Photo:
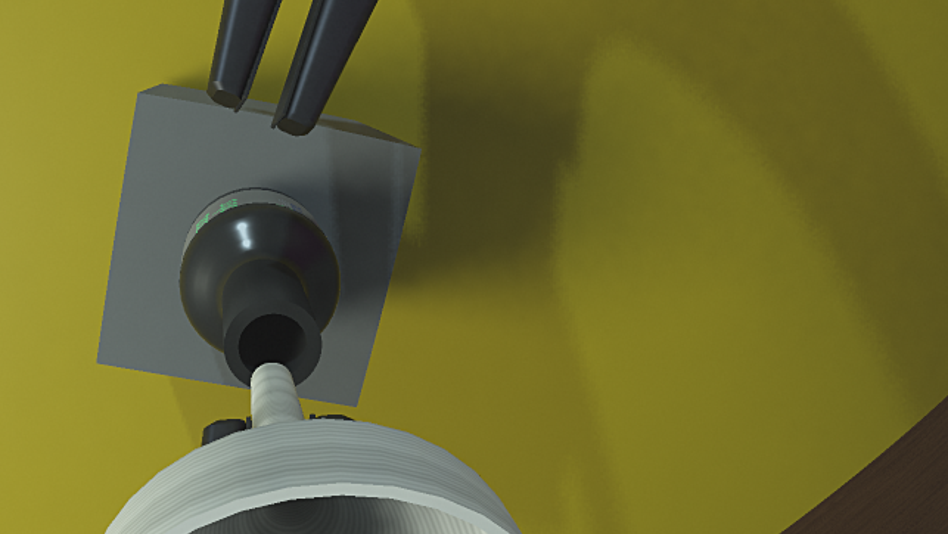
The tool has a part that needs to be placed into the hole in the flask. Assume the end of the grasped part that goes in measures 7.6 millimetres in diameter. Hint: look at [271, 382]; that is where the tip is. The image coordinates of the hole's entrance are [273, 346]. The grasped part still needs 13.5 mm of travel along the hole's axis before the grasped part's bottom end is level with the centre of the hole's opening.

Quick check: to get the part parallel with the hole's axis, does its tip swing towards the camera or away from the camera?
towards

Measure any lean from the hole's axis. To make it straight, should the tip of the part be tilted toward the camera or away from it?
The tip should be tilted 3.4° toward the camera.

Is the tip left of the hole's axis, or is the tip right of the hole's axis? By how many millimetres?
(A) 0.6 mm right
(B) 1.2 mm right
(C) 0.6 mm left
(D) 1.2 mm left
D

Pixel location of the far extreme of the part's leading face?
[275, 401]

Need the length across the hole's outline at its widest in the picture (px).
69

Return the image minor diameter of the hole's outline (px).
65

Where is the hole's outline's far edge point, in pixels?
[278, 378]

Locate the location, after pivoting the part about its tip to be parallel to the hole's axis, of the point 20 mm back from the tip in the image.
[282, 445]
